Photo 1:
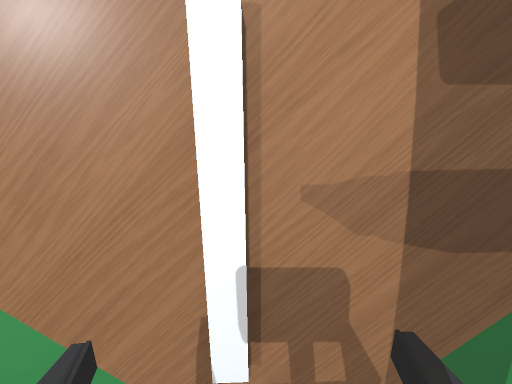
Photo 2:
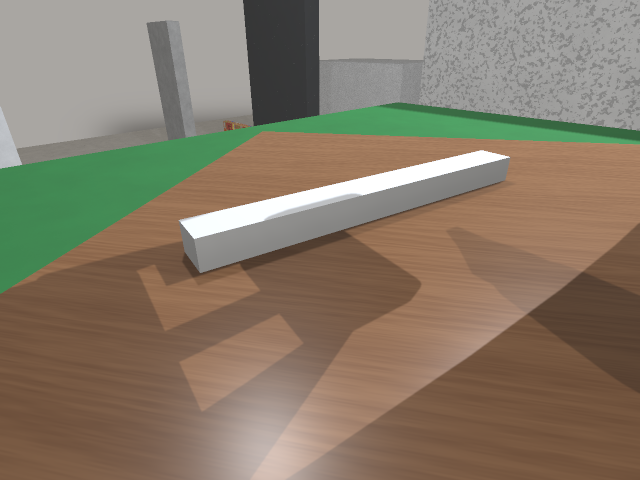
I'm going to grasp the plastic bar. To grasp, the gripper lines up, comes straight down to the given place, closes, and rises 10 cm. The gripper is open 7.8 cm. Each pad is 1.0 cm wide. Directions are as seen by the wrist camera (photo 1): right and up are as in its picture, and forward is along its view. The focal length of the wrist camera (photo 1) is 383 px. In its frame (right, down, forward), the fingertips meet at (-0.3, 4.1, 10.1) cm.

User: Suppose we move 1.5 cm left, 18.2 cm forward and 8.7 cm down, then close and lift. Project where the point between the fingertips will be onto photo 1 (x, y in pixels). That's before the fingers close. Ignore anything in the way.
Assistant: (232, 365)

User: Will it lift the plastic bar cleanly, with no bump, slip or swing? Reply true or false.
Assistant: true
